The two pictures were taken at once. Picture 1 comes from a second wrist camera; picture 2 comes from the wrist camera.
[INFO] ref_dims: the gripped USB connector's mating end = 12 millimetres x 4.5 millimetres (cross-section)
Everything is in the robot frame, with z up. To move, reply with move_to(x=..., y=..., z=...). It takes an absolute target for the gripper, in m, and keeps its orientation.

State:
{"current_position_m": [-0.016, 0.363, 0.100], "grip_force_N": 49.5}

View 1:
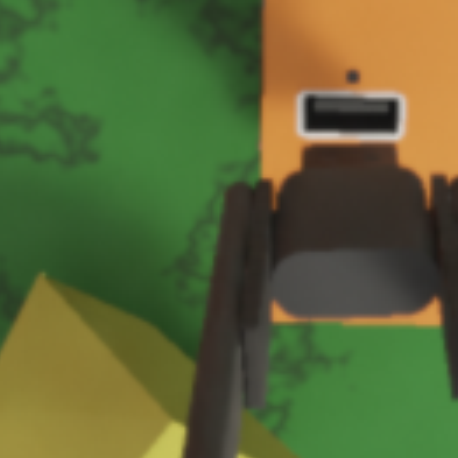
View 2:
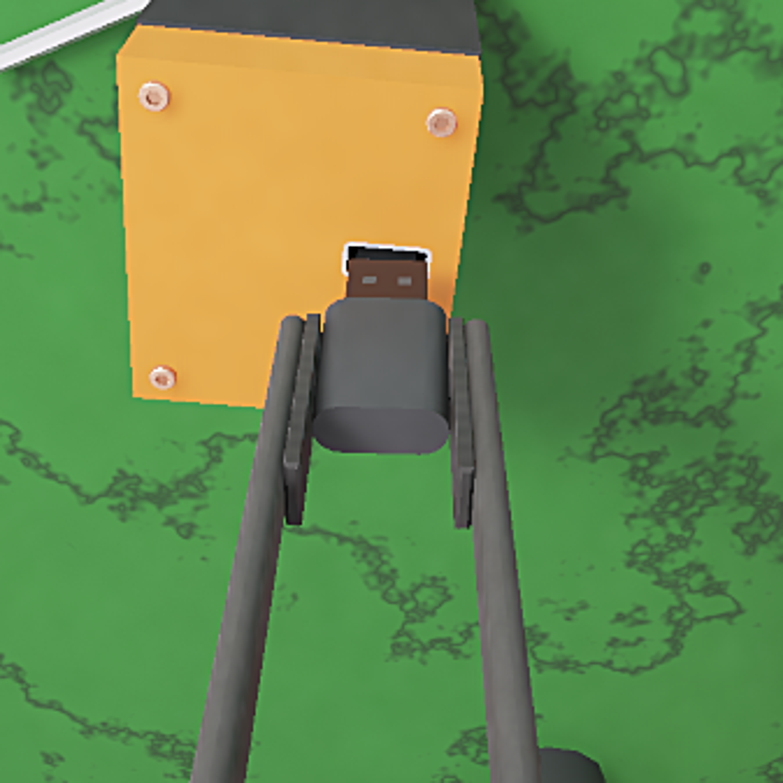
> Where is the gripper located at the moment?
[-0.016, 0.363, 0.100]
